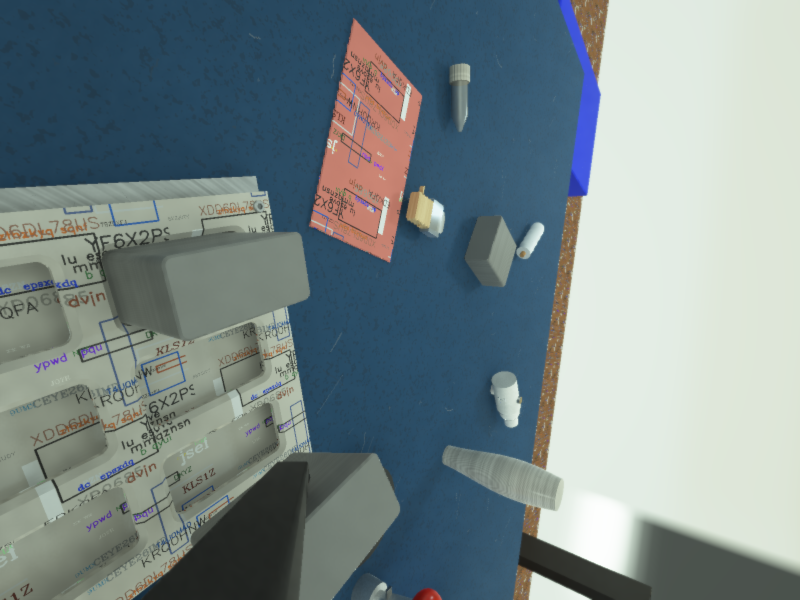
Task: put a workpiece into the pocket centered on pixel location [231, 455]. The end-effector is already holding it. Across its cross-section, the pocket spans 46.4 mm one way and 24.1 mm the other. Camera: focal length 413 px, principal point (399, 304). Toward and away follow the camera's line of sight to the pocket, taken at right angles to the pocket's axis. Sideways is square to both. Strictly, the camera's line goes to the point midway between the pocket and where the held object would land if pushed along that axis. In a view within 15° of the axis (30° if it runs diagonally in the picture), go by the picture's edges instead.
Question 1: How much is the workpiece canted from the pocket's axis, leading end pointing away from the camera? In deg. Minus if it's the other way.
16
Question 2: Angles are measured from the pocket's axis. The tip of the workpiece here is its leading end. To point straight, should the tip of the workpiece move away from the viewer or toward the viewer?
toward
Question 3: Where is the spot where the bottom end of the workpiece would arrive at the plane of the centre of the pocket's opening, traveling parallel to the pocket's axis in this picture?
(224, 491)
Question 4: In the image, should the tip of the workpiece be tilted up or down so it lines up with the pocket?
up
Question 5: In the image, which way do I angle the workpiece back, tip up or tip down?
Tip up
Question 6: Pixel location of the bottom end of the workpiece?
(261, 515)
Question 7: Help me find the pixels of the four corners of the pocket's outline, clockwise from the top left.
(163, 463), (274, 401), (283, 449), (180, 520)
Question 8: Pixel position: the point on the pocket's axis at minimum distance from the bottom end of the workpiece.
(269, 475)
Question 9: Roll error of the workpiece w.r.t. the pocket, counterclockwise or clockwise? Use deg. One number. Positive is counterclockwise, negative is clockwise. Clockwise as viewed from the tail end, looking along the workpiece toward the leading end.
3
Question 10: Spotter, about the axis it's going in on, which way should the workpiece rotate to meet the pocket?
Clockwise
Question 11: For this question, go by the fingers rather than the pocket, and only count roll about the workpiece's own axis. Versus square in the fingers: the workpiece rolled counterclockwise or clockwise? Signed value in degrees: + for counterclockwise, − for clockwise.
3
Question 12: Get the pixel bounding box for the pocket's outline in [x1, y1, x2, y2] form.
[163, 401, 283, 520]
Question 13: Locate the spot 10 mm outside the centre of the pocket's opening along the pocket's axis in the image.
(246, 463)
